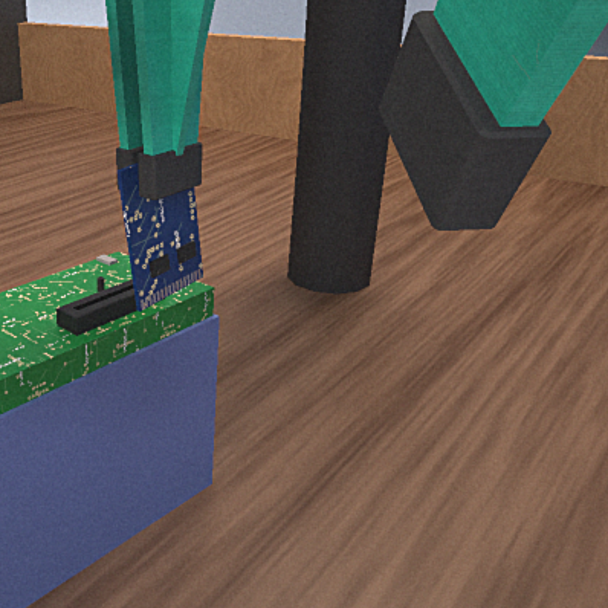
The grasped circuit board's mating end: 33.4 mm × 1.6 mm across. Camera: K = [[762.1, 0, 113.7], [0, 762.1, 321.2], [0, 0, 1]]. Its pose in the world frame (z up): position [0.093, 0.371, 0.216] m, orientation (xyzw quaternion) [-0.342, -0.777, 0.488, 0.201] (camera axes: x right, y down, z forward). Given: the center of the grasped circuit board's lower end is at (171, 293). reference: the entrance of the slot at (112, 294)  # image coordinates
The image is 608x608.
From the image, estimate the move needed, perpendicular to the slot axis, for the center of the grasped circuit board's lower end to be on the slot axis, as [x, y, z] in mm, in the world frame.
[12.0, -17.8, 0.0]
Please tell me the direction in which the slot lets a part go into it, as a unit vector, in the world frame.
[0.00, 0.00, -1.00]
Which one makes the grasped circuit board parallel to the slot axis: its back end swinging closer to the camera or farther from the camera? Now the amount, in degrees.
Closer, 1 deg
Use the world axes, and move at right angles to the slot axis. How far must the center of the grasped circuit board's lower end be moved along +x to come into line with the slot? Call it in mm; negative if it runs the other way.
12.0
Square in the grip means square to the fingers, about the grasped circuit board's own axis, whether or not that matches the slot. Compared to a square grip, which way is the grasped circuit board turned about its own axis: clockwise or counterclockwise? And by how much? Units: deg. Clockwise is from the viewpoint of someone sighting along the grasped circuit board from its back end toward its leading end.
Counterclockwise, 2 deg
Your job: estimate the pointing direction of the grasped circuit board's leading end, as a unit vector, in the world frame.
[-0.07, 0.10, -0.99]
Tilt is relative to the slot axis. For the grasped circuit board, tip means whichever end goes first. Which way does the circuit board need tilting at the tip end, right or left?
Left
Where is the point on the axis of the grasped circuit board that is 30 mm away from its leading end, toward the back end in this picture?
(161, 213)
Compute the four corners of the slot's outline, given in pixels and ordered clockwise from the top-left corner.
(72, 307), (143, 280), (149, 282), (77, 310)
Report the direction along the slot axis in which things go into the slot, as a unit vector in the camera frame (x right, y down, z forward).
[0.02, 0.90, 0.44]
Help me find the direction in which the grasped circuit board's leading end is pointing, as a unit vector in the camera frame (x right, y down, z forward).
[0.14, 0.89, 0.43]
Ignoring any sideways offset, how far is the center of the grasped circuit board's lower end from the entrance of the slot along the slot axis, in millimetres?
1.5 mm
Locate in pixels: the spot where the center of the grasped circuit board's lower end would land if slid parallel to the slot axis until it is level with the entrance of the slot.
(171, 297)
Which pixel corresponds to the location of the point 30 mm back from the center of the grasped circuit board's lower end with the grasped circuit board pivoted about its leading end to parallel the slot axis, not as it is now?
(172, 212)
